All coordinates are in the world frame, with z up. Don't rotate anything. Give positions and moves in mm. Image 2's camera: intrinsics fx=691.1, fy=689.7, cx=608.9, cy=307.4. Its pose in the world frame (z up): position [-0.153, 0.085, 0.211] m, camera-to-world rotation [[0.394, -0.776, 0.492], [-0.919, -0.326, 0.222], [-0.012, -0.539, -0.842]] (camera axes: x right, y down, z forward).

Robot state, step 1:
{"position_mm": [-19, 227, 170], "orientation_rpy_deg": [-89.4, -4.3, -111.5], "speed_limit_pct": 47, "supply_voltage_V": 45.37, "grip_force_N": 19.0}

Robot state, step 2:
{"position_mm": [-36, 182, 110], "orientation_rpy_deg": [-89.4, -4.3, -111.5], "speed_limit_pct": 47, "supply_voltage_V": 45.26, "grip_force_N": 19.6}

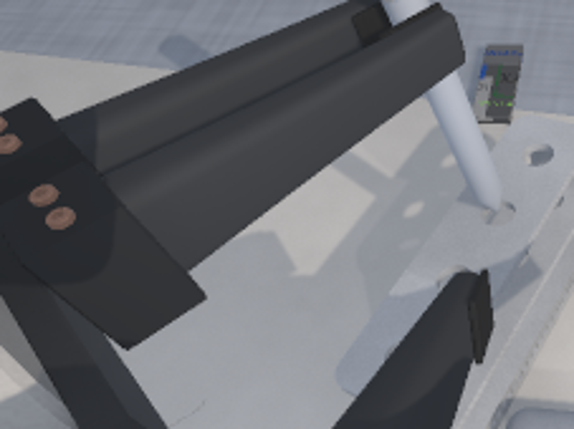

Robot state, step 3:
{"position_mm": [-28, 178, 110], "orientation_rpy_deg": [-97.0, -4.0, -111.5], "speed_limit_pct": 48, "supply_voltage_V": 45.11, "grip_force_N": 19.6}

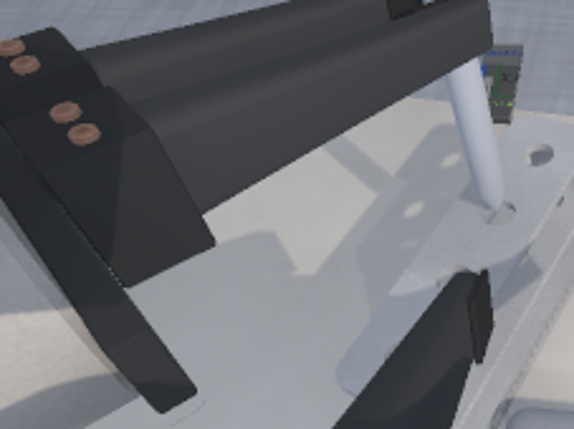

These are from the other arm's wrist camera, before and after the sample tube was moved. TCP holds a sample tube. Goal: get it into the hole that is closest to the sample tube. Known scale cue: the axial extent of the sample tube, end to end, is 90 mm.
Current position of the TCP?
[-28, 178, 110]

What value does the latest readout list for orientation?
[-97.0, -4.0, -111.5]

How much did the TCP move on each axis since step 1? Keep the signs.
[-9, -49, -60]
